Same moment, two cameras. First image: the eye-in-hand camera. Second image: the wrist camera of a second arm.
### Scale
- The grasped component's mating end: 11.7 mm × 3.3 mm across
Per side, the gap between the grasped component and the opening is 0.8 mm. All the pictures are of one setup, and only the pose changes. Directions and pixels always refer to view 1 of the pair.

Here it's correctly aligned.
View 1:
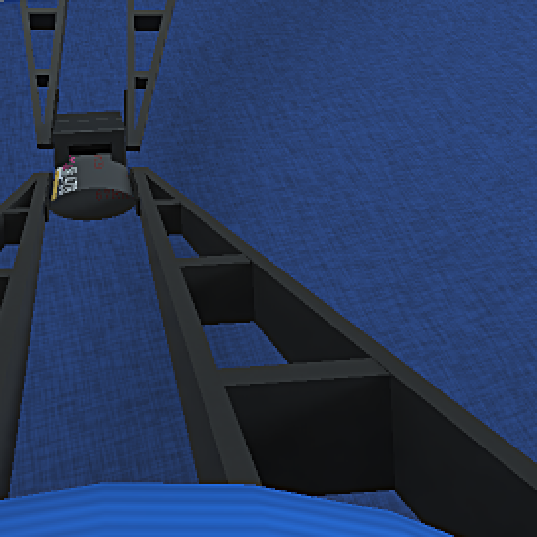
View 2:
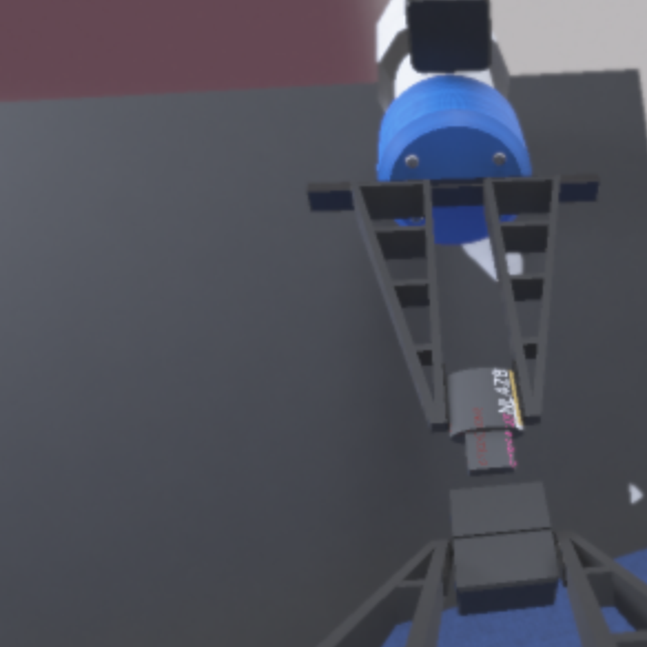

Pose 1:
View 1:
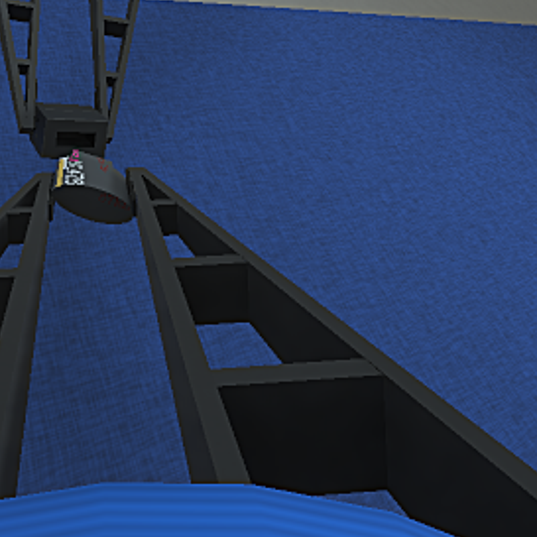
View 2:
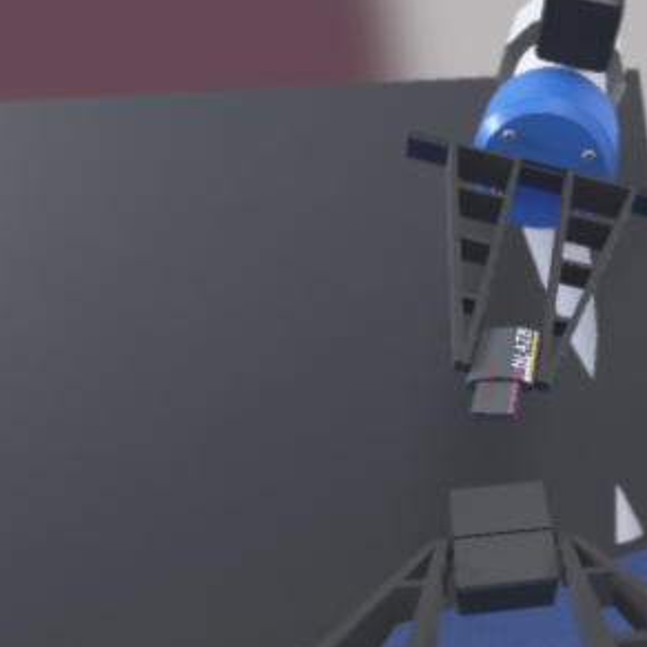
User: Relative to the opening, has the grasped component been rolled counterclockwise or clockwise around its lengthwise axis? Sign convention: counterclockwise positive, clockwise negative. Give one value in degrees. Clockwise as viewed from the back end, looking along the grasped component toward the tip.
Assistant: -11
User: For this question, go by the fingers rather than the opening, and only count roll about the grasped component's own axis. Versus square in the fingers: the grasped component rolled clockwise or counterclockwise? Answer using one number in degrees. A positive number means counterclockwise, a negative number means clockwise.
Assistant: -20
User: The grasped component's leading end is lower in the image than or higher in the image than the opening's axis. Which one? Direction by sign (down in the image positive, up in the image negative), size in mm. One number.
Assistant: -1.1
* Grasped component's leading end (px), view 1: (91, 160)
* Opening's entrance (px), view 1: (76, 139)
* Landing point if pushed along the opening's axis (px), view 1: (70, 136)
